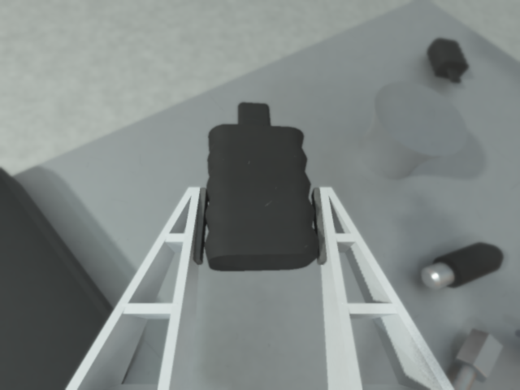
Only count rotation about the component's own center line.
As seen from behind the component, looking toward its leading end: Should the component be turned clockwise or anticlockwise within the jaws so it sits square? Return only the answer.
Anticlockwise

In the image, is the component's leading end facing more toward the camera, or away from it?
Away
